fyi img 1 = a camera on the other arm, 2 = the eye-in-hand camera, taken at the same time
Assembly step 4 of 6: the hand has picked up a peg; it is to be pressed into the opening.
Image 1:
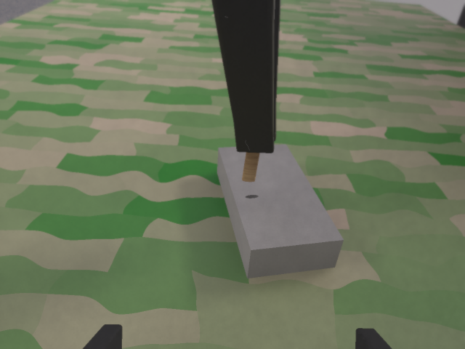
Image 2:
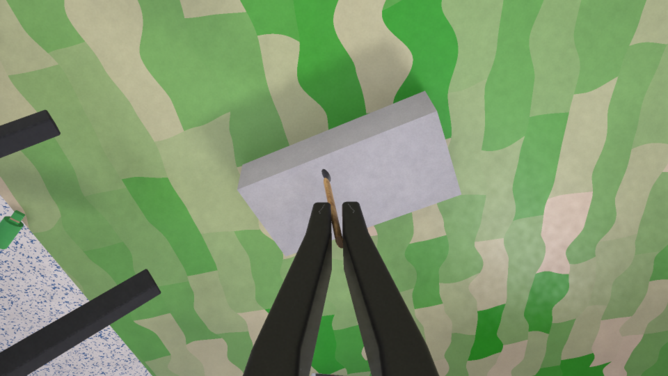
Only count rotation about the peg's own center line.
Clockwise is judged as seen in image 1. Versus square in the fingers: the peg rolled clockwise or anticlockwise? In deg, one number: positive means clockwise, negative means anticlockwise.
-14
